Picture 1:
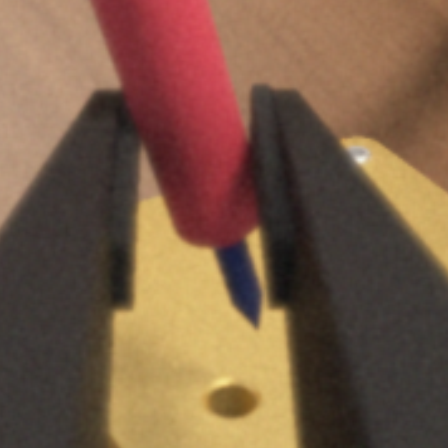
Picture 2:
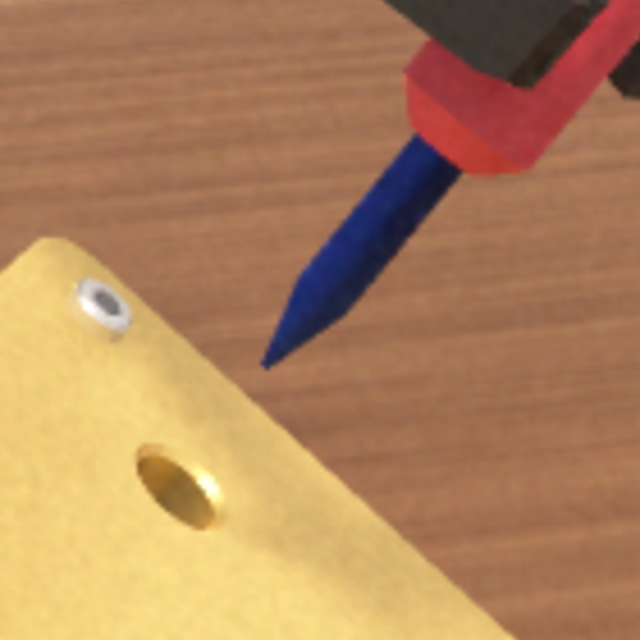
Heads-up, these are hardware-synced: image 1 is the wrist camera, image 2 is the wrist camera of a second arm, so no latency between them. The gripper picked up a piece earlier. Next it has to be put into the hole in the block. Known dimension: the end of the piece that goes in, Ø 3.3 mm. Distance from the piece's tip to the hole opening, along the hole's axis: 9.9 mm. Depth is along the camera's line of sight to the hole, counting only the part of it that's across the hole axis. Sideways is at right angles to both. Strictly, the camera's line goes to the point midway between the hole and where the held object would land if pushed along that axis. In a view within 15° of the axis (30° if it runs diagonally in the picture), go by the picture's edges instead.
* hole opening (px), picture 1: [231, 398]
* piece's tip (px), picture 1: [257, 327]
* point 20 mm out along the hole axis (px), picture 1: [233, 247]
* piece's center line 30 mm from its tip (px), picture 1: [183, 104]
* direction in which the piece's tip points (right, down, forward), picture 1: [0.25, 0.82, 0.52]
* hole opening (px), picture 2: [181, 486]
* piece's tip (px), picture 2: [264, 367]
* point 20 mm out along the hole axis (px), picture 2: [409, 243]
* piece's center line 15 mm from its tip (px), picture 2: [441, 150]
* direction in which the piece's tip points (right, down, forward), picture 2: [-0.63, 0.77, 0.11]
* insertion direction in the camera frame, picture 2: [-0.61, 0.69, 0.39]
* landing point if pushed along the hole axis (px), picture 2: [152, 486]
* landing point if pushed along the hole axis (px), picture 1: [254, 398]

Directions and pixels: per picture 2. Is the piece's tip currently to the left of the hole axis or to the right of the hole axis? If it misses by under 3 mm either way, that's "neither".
neither

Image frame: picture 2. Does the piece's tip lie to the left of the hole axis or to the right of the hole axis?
left

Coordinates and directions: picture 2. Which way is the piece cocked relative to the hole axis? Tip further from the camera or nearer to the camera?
nearer

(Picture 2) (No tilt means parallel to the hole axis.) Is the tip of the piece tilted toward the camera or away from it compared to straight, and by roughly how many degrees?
Toward the camera, 17°

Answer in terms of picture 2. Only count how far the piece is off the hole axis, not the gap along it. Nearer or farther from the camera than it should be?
nearer

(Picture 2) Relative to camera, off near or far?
Near

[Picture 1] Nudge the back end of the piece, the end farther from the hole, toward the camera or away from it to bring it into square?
Away from it
